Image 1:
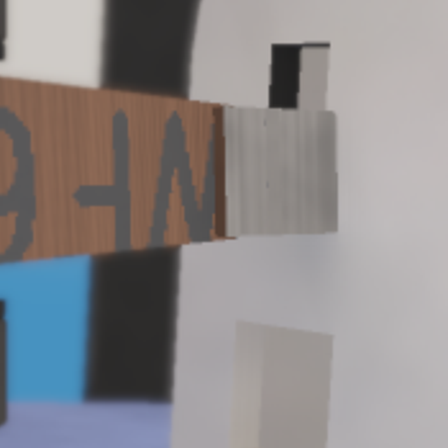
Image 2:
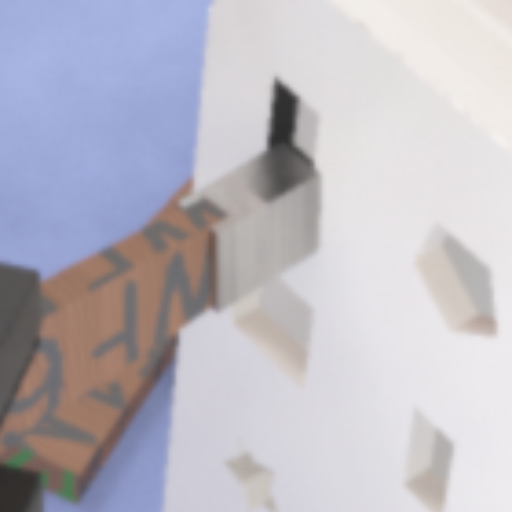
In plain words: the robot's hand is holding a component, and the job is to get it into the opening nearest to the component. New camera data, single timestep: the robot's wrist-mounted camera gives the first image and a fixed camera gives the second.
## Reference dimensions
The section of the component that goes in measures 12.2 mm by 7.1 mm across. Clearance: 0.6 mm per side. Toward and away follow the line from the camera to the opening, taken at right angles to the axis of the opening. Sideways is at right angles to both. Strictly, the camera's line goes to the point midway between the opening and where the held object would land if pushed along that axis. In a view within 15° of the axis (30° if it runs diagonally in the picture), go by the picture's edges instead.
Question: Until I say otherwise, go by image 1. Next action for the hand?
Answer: Turn the component 4° clockwise, as seen from its tail end. Move the component 6.6 mm up in the image and 3.4 mm away from the camera. Then push it straight in.
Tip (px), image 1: (312, 173)
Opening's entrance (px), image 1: (296, 108)
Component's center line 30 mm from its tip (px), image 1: (90, 172)
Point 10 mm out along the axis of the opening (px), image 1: (227, 101)
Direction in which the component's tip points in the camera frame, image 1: [0.72, -0.04, 0.70]
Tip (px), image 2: (301, 195)
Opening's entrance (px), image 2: (292, 137)
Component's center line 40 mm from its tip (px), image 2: (37, 354)
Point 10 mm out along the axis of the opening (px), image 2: (227, 171)
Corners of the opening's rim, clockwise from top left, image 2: (274, 75), (320, 115), (309, 198), (265, 158)
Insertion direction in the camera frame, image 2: [0.77, -0.31, 0.55]
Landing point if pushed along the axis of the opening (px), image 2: (304, 193)
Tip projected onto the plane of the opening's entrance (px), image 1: (315, 173)
